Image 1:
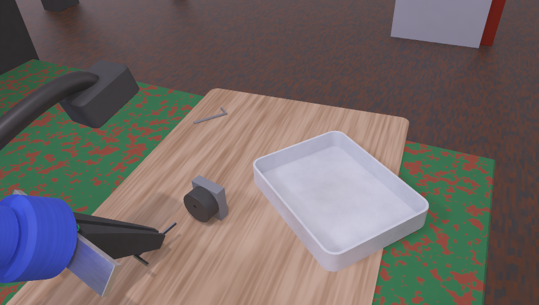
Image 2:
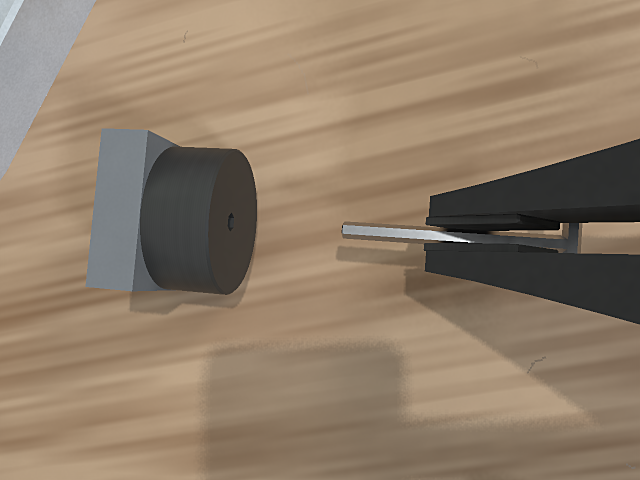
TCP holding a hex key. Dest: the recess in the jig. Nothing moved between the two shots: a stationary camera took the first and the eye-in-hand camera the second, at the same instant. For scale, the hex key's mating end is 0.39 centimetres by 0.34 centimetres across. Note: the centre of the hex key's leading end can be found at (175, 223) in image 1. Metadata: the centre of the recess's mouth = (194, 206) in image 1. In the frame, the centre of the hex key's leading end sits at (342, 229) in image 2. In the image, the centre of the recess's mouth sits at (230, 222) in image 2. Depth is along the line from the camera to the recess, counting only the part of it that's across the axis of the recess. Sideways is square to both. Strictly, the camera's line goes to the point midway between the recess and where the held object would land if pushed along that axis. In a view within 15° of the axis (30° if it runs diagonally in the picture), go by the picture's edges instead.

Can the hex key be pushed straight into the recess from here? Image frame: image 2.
Yes. It's lined up and straight, so guide it straight in.
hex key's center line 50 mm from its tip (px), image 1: (134, 257)
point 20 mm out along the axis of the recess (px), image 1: (180, 218)
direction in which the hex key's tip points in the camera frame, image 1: [0.59, -0.51, 0.62]
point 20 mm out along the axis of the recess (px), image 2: (313, 227)
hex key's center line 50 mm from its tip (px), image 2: (578, 245)
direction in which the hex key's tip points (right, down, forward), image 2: [-0.97, -0.07, 0.22]
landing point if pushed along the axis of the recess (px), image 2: (230, 222)
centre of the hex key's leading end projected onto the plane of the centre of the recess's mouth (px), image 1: (194, 206)

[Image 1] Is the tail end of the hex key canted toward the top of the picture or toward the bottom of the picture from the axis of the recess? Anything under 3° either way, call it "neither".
neither
